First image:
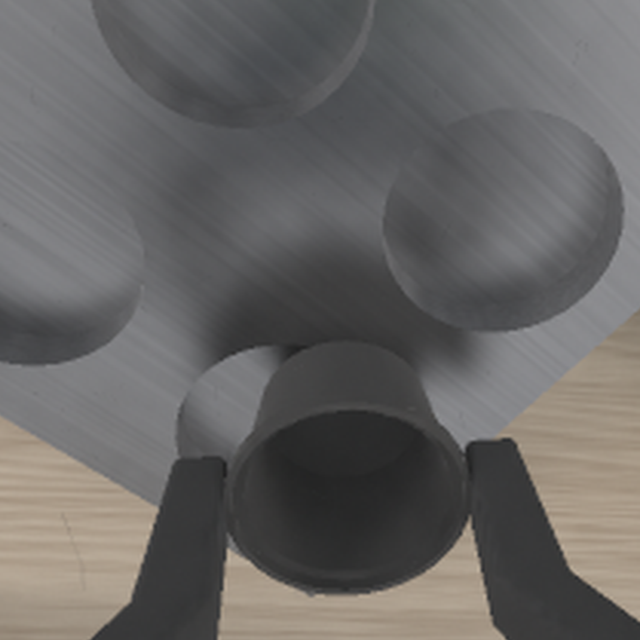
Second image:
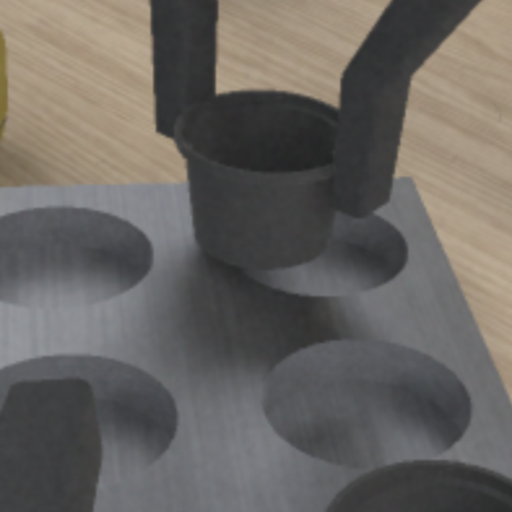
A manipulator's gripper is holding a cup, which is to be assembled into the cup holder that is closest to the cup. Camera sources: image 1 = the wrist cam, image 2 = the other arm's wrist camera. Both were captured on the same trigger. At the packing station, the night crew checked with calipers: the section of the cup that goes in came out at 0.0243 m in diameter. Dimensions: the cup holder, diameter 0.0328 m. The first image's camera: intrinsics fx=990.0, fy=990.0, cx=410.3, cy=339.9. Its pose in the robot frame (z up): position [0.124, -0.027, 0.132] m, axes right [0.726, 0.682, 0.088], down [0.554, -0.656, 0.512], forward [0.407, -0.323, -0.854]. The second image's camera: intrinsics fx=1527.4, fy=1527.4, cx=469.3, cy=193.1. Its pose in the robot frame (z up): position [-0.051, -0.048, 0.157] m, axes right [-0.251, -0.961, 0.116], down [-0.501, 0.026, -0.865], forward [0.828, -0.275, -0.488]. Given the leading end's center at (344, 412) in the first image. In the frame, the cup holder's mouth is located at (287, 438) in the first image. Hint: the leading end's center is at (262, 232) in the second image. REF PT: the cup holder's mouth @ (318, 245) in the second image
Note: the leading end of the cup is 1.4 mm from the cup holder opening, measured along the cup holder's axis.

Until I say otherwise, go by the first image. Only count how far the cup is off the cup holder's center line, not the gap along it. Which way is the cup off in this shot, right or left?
It's off to the right.
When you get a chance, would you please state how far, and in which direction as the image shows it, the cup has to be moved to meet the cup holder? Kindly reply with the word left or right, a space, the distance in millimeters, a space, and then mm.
left 8.4 mm
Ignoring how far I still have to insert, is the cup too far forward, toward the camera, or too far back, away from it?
It's too far forward.
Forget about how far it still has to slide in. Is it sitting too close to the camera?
Yes
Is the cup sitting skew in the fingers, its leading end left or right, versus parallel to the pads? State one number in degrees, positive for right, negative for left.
0
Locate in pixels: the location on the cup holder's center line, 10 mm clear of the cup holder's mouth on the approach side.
(285, 480)
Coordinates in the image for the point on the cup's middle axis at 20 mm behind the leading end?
(349, 501)
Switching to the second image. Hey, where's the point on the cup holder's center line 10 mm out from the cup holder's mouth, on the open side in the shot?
(321, 197)
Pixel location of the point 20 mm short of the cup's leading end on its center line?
(268, 134)
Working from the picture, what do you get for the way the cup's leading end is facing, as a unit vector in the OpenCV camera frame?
[-0.12, 0.87, 0.49]
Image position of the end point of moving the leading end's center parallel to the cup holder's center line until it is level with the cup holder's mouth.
(262, 239)
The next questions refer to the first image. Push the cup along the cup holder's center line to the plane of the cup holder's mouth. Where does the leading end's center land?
(343, 406)
